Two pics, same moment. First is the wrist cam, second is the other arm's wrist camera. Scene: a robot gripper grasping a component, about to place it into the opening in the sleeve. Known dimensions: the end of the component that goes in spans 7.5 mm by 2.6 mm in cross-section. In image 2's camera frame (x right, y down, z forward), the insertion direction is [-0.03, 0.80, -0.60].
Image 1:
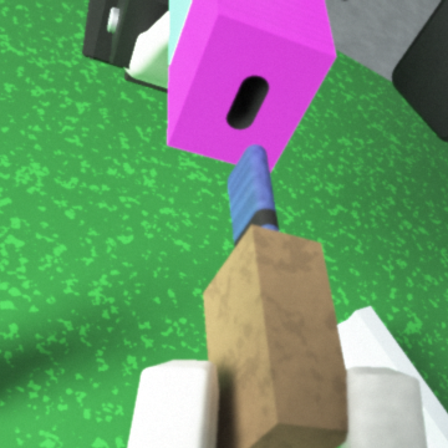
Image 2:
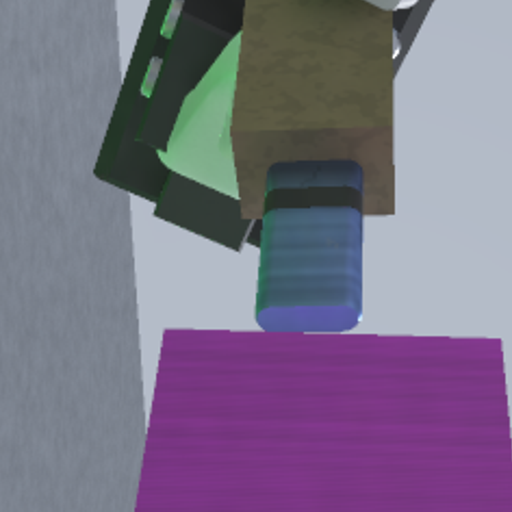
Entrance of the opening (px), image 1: (247, 103)
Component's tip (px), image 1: (246, 166)
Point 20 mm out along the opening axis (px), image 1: (257, 220)
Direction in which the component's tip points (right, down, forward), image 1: [-0.12, -0.85, 0.52]
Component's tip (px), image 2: (307, 319)
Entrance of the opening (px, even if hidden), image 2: (329, 421)
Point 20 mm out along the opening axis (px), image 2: (335, 225)
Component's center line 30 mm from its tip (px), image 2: (320, 67)
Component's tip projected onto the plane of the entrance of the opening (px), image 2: (302, 420)
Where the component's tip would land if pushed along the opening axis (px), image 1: (242, 114)
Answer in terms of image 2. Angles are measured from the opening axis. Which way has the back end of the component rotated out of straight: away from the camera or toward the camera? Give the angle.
Toward the camera, 2°
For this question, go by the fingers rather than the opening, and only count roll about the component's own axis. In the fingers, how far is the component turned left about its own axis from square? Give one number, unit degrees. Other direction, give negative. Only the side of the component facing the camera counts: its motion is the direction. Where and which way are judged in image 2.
+28
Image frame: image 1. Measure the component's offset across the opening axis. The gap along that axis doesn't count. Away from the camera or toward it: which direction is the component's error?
Away from the camera.
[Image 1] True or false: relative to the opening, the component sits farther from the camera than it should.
True
